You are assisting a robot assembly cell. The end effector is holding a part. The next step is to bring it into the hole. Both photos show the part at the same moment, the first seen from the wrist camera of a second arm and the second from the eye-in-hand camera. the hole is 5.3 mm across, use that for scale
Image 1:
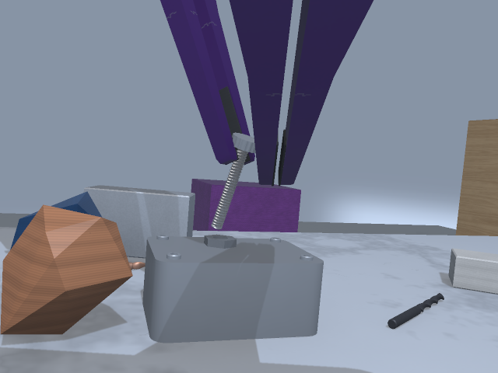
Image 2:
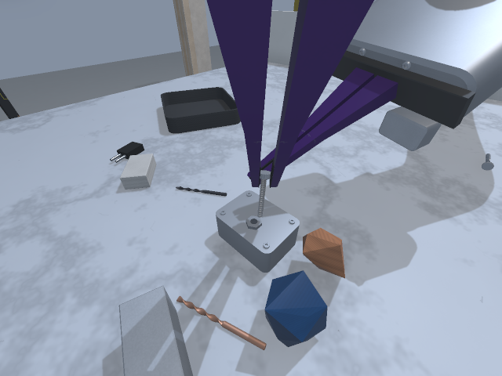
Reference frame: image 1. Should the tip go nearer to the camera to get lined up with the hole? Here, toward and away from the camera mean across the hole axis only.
No

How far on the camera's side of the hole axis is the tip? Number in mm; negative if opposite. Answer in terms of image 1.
4

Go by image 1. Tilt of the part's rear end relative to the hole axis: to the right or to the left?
Right

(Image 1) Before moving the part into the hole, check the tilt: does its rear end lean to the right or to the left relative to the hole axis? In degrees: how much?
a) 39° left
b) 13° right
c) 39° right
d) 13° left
b

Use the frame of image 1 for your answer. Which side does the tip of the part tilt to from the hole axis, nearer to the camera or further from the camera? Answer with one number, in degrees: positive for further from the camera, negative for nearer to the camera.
14

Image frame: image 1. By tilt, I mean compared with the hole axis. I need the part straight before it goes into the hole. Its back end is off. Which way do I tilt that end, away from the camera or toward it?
Away from the camera.
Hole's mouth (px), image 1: [220, 237]
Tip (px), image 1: [216, 227]
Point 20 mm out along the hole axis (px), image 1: [224, 181]
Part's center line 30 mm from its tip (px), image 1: [244, 146]
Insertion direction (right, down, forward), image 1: [-0.08, 0.99, 0.06]
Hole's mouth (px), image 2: [253, 221]
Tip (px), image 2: [259, 216]
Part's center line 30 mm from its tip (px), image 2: [264, 176]
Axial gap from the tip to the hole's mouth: 4 mm
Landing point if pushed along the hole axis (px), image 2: [259, 220]
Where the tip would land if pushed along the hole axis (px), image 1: [215, 239]

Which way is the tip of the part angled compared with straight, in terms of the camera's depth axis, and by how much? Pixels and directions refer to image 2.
Toward the camera, 19°

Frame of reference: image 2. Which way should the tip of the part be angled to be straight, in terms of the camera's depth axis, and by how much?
Away from the camera, 19°
